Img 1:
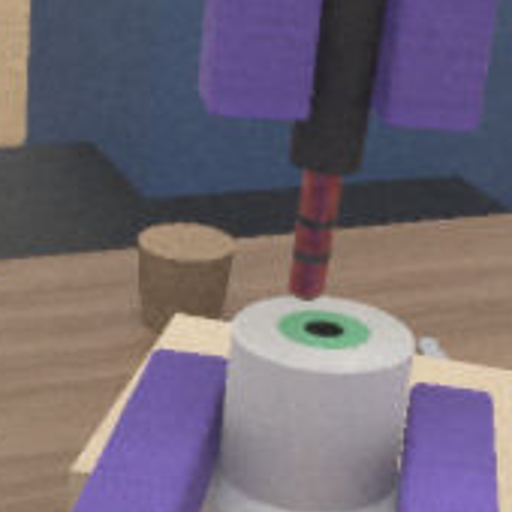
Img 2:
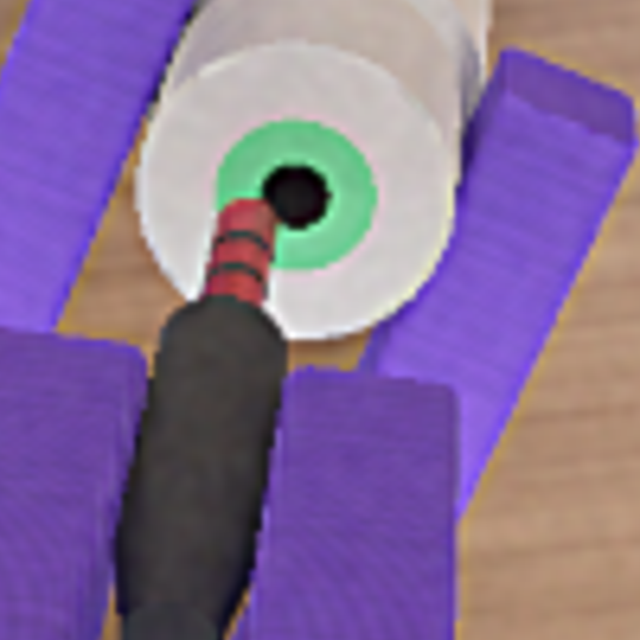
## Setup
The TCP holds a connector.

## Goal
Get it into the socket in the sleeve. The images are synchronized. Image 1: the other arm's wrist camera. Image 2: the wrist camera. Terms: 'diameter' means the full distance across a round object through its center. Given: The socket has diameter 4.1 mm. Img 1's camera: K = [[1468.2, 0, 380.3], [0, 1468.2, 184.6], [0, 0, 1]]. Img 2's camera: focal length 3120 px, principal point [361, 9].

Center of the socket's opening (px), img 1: [324, 329]
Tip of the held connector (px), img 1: [305, 294]
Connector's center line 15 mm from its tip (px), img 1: [326, 150]
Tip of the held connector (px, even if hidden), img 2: [247, 221]
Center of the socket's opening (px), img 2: [295, 196]
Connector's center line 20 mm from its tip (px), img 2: [211, 415]
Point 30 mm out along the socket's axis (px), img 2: [250, 429]
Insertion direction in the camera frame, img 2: [0.05, -0.31, 0.95]
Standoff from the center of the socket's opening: 3.7 mm
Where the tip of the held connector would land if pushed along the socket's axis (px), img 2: [253, 196]
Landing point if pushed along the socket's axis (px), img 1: [301, 330]
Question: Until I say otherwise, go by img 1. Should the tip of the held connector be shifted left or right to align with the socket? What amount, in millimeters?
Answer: 2.2 mm right
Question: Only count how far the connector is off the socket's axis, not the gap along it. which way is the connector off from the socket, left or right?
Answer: left
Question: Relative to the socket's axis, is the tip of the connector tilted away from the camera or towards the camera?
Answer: Away
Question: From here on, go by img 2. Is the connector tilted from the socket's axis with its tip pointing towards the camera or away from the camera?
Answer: Towards
